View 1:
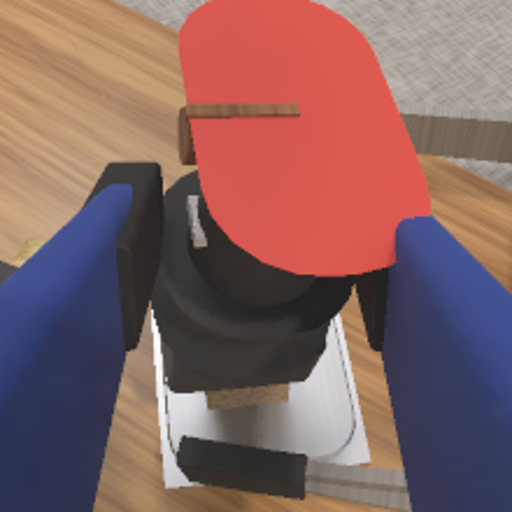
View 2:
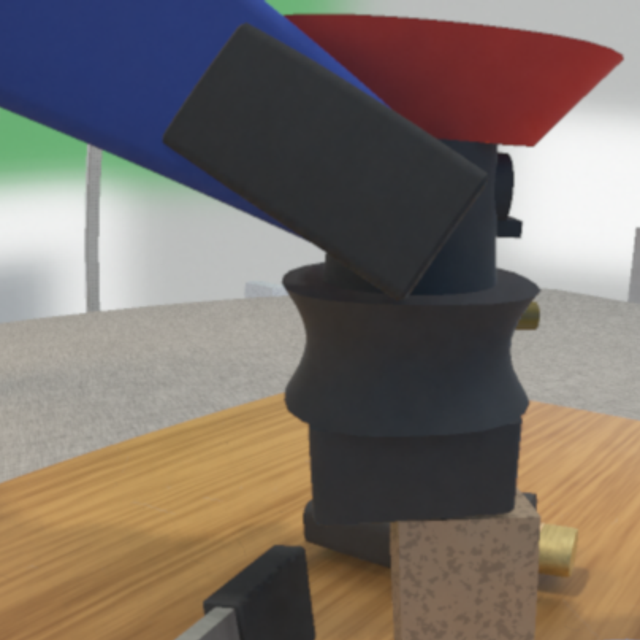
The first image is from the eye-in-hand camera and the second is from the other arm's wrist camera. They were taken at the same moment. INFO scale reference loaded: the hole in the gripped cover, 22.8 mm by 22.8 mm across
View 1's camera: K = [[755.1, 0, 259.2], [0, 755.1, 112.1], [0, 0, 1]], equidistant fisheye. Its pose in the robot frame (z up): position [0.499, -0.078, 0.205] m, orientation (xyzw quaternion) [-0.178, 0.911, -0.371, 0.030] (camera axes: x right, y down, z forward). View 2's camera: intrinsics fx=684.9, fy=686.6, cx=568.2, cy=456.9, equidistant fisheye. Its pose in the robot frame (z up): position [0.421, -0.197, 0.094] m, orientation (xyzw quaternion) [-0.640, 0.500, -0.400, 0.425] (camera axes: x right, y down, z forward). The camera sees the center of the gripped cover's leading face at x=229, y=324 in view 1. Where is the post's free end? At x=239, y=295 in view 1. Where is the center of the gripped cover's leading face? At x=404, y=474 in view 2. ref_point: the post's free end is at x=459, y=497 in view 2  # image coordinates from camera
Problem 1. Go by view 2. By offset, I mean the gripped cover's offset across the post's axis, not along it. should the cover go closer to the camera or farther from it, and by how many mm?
closer to the camera, 2 mm
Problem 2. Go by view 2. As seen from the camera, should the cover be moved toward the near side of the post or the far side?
near
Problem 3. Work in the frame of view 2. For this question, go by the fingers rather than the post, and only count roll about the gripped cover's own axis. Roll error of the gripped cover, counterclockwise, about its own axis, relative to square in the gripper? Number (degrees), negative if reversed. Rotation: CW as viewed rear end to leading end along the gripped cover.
11
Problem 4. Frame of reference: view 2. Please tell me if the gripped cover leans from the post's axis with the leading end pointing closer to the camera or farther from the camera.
Farther
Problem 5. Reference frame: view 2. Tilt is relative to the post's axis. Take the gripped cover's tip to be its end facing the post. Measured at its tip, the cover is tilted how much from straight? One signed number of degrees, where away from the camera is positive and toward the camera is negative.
+10°
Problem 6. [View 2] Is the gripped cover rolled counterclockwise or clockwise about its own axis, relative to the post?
Counterclockwise
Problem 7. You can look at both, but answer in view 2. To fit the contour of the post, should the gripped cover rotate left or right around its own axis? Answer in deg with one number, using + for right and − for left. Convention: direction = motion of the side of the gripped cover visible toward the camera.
-3
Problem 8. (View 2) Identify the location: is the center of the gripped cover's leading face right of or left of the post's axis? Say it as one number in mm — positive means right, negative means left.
-9
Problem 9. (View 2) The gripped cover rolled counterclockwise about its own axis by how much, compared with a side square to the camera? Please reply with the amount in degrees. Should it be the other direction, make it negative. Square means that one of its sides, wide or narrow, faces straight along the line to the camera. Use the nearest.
8
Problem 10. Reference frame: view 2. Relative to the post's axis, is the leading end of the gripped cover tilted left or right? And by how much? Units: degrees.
1° left
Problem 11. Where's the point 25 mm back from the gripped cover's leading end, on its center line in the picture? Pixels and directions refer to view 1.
x=248, y=267
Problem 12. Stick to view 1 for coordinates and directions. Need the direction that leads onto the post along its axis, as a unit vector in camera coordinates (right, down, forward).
[0.00, 0.68, 0.73]
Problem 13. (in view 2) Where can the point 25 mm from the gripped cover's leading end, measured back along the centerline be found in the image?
x=407, y=331
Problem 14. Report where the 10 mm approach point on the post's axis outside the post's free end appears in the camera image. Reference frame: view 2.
x=460, y=439
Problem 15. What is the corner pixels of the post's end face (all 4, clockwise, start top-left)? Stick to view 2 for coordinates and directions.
x=389, y=479, x=509, y=476, x=541, y=516, x=398, y=522
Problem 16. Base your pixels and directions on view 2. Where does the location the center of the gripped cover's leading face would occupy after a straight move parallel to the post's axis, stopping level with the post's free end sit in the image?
x=404, y=492
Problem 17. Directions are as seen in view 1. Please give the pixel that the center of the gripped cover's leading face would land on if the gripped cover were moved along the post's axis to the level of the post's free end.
x=229, y=331
